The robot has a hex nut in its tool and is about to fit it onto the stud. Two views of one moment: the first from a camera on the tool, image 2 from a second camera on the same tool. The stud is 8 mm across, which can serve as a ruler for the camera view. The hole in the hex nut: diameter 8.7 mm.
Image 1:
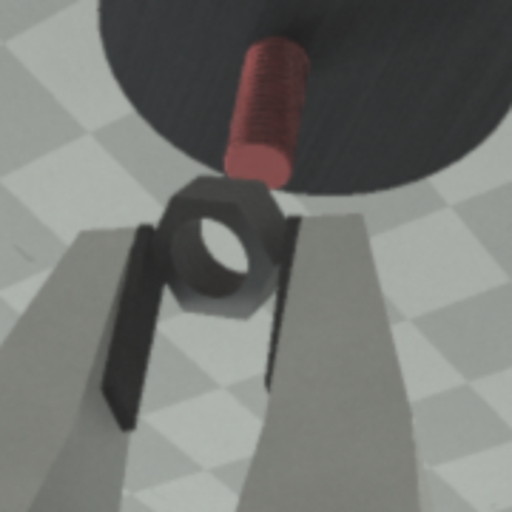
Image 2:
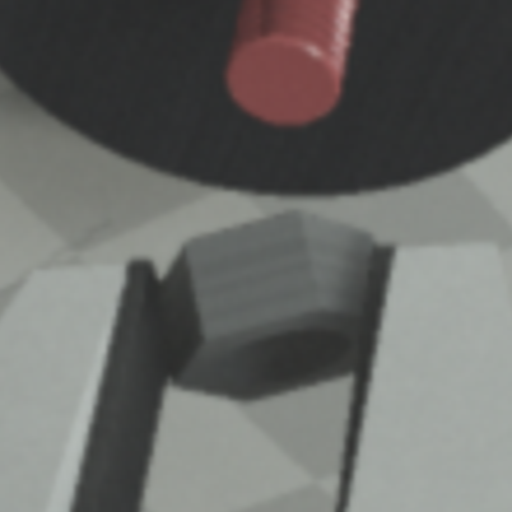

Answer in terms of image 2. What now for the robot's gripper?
Tilt the hex nut's back end 22° left and 18° towards the camera, pivoting on its leading end. Shift the hex nut 1.0 mm left and 3.0 mm towards the camera. Then push it straight on.

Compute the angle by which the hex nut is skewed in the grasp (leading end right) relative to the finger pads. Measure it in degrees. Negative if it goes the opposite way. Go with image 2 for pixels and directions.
-14

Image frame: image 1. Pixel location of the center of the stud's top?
[257, 168]

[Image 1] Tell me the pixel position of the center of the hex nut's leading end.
[238, 233]

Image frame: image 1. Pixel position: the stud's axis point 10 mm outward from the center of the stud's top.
[246, 231]

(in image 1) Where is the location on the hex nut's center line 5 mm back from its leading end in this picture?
[216, 252]

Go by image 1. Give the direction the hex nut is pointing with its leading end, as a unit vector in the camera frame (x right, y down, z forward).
[0.24, -0.32, 0.92]

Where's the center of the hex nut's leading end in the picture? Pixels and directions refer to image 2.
[261, 259]

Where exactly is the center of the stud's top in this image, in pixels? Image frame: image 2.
[281, 83]

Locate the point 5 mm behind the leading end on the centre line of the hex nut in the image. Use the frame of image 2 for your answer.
[277, 331]

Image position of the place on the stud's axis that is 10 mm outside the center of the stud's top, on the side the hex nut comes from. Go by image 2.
[260, 187]

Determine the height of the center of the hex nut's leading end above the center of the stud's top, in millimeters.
13.3 mm

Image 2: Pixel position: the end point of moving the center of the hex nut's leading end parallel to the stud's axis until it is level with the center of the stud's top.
[289, 118]

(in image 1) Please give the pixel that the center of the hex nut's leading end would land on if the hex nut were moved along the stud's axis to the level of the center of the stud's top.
[253, 147]

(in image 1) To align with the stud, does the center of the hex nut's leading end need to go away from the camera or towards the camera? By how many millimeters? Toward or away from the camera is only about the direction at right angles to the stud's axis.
Away, 3.0 mm

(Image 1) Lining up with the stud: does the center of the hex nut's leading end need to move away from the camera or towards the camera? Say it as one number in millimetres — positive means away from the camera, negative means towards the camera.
3.0

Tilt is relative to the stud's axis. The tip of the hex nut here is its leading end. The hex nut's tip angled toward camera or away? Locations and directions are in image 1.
away

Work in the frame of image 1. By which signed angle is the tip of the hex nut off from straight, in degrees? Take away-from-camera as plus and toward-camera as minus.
+19°
